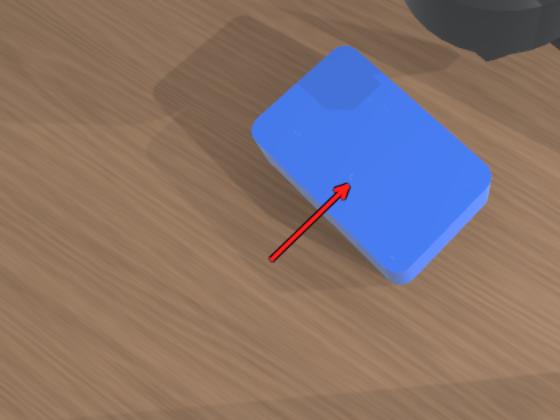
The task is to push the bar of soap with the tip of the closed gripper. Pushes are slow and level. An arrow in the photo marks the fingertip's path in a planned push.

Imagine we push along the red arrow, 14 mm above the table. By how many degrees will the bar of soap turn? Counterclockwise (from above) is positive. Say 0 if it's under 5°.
0
